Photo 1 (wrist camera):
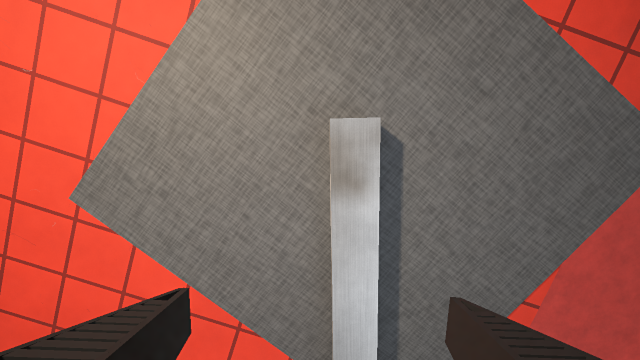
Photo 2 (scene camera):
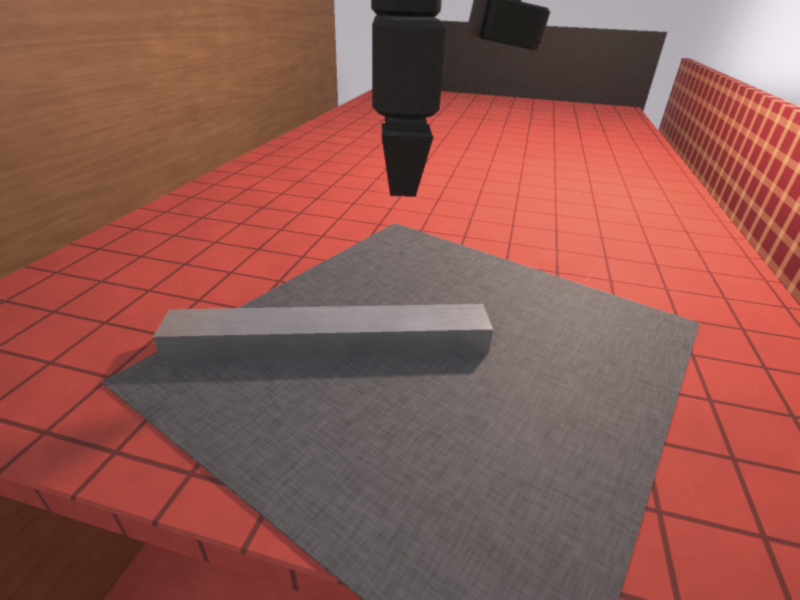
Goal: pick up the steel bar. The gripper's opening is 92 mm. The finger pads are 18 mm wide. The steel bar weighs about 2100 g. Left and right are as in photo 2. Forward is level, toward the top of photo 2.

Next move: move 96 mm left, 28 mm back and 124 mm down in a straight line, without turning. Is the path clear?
Yes
